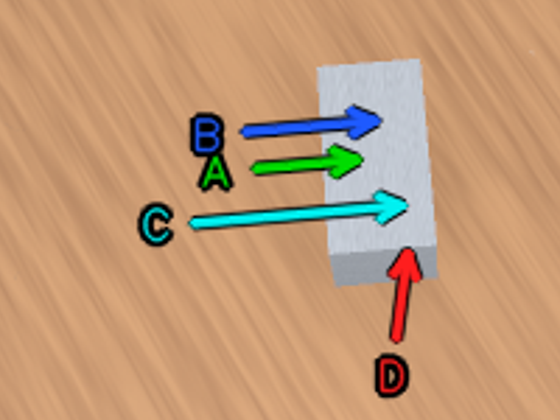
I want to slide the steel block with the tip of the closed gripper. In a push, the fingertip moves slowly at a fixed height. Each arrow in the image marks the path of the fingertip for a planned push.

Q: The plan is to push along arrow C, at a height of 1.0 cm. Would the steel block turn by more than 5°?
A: Yes
